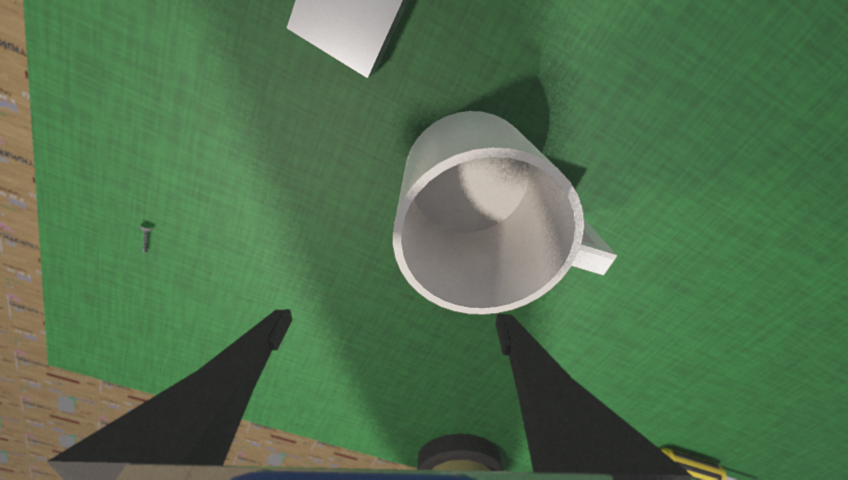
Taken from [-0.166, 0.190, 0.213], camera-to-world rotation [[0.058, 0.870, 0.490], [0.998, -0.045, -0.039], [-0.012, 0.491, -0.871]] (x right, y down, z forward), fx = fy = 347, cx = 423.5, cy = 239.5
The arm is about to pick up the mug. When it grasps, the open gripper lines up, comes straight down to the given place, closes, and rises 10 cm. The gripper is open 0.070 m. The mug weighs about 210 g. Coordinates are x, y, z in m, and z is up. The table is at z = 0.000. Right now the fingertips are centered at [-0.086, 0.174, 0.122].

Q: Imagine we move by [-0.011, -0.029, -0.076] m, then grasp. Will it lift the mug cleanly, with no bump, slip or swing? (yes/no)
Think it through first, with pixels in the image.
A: Open fingertips: [281, 201] and [415, 204]
Their height above the table: 0.046 m
Way in: clear.
The fingers overlap it by 0.036 m from their tips.
Width at the pads: 0.003 m
Once gripped, the pads press on it head-on.
Weight: about 210 g
Center of mass: [484, 202], 0.045 m horizontally from the middle of where it's gripped
The pads can hold that.
Answer: yes
